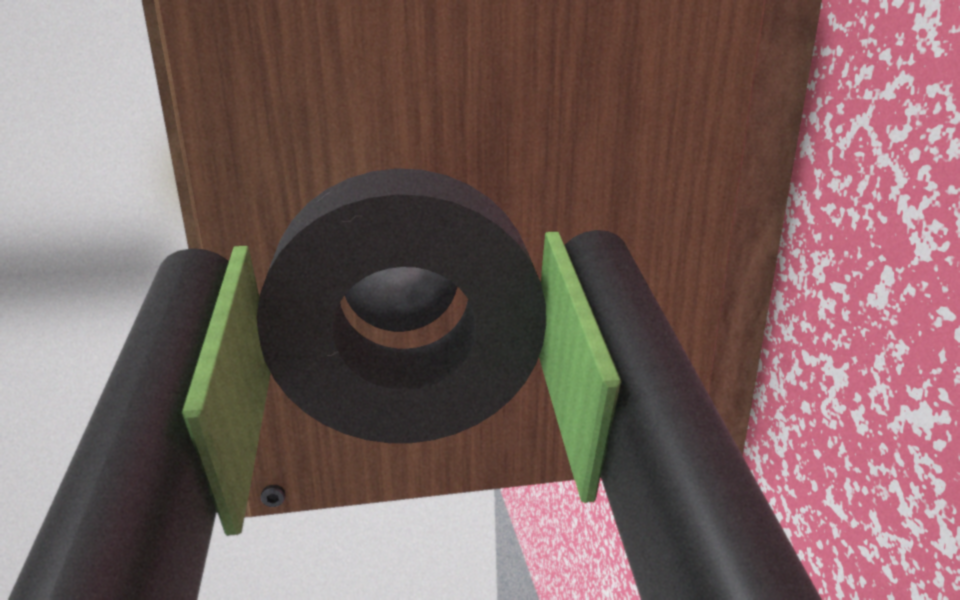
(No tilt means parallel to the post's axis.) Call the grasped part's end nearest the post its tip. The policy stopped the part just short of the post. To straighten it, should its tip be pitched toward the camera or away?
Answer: Its tip should be pitched away from the camera.
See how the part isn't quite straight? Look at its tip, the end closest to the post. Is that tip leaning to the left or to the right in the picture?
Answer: Right
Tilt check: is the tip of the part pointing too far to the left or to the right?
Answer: right
